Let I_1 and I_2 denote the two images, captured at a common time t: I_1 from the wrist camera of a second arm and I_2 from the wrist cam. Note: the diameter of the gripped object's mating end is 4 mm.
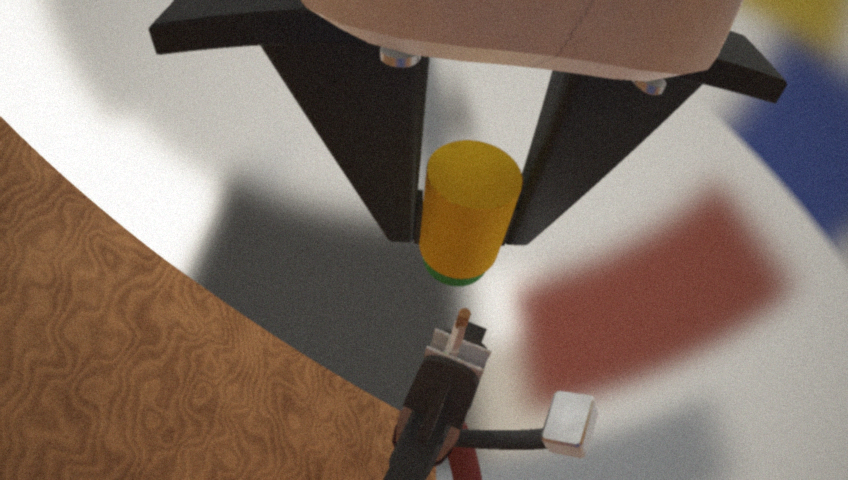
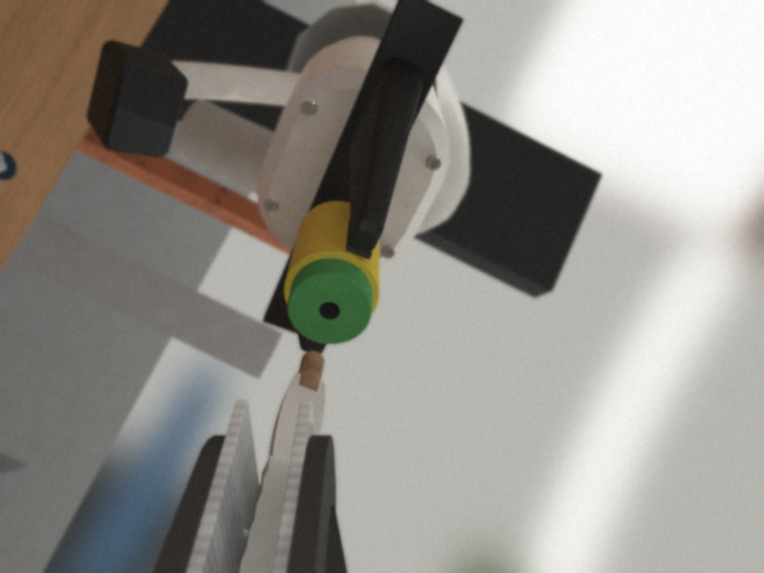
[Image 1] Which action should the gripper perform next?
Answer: Swing the gripped object's back end 3° away from the camera, pivoting on its leading end. Shift the gripped object 7.2 mm left and 1.6 mm away from the camera. Then slide it straight in.
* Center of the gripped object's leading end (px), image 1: (465, 312)
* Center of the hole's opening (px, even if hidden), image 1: (455, 258)
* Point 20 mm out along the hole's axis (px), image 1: (447, 293)
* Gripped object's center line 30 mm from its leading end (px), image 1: (452, 349)
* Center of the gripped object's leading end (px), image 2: (313, 359)
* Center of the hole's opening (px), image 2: (329, 310)
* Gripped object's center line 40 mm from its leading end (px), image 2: (265, 561)
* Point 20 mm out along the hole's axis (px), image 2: (322, 368)
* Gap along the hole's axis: 27.0 mm
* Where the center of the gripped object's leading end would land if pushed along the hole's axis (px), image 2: (325, 281)
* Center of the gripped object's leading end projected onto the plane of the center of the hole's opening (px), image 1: (479, 270)
